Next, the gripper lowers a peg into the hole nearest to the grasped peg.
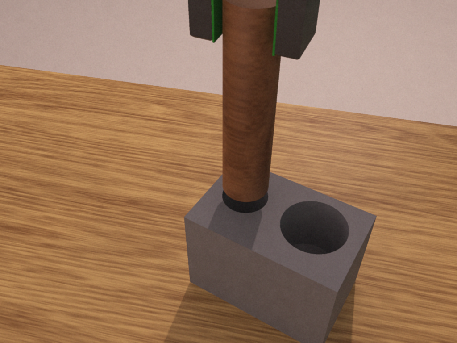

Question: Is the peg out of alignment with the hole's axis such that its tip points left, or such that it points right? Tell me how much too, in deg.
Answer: 0°
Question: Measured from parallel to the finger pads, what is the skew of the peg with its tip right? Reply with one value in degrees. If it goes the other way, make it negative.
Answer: 0
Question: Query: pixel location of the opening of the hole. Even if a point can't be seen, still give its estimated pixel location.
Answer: [245, 195]
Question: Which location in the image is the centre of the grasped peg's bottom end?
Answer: [245, 184]
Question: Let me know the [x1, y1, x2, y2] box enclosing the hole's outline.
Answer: [222, 179, 268, 213]
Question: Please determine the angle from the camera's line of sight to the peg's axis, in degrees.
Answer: 45
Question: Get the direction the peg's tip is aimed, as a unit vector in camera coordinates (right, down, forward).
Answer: [-0.01, 0.72, 0.69]
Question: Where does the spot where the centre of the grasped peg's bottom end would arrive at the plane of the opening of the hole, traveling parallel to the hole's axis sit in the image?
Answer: [245, 195]
